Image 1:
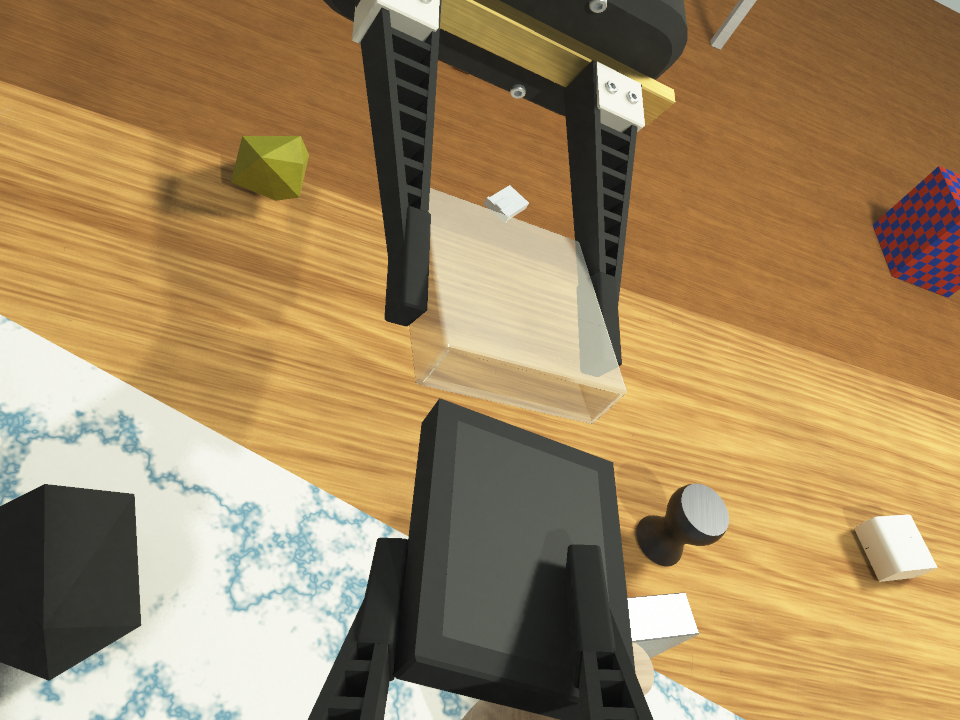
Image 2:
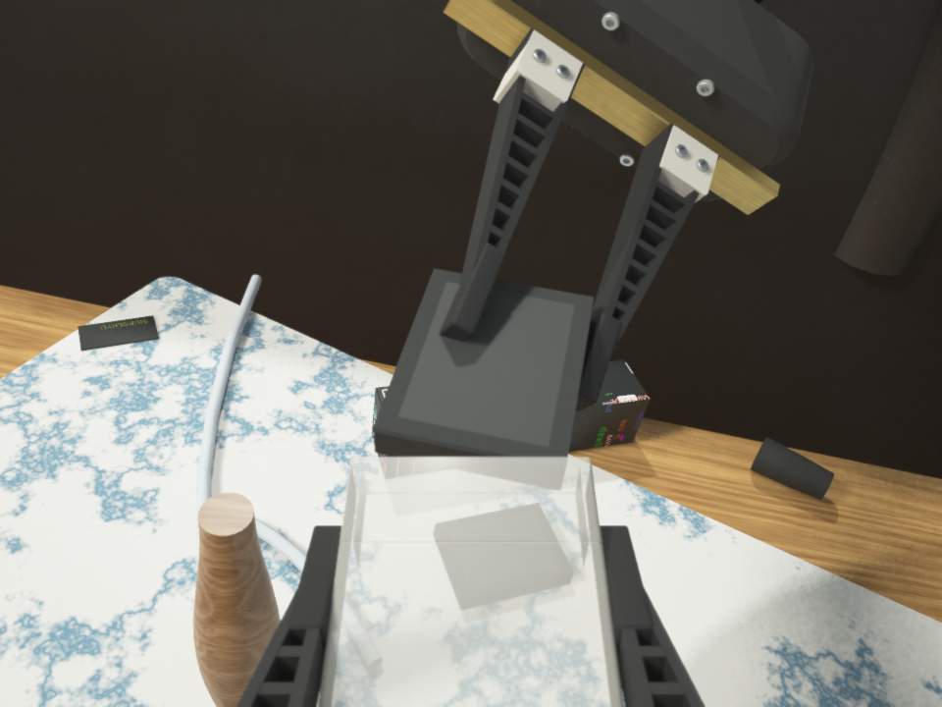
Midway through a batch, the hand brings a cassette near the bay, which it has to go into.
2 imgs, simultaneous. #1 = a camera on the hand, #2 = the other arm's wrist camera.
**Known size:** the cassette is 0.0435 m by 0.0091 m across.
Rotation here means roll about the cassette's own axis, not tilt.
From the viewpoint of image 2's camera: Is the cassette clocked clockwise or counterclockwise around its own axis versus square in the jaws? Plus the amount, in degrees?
counterclockwise, 27 deg
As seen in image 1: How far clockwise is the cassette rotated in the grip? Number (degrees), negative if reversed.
27
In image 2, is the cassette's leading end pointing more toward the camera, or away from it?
toward
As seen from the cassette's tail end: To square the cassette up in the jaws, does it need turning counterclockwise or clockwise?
counterclockwise
